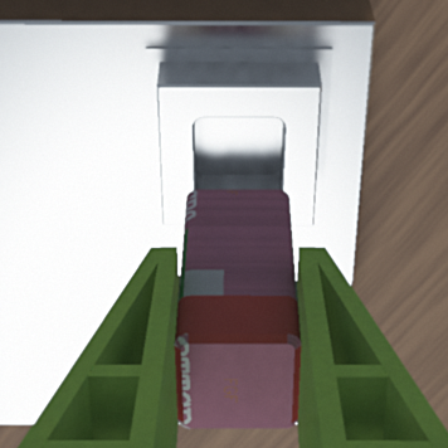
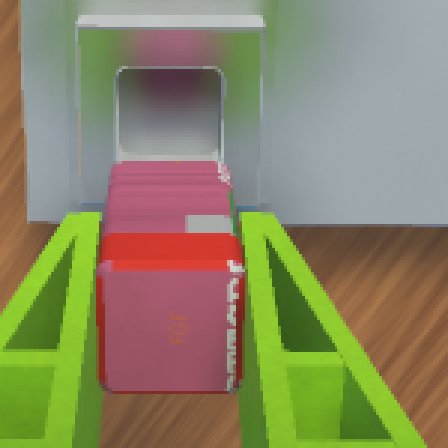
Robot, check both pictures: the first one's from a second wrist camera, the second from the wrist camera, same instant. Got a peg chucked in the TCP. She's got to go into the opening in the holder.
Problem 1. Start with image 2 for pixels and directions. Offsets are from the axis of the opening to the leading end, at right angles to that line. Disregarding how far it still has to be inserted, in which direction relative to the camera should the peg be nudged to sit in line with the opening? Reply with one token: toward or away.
toward
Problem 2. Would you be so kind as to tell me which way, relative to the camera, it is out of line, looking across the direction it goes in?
Away from the camera
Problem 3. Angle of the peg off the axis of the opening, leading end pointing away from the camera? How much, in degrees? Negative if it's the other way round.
0
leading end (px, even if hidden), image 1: (237, 231)
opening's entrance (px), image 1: (238, 159)
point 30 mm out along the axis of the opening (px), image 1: (239, 272)
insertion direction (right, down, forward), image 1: [0.00, -0.60, 0.80]
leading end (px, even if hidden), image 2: (170, 217)
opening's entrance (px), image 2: (169, 120)
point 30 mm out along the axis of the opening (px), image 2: (167, 192)
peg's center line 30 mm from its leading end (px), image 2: (170, 327)
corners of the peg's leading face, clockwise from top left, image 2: (116, 166), (223, 166), (221, 266), (118, 266)
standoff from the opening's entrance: 26 mm
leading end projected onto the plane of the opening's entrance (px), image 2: (171, 150)
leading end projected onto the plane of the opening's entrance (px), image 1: (237, 135)
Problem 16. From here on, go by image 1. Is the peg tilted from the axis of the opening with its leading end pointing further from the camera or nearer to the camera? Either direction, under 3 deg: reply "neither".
neither
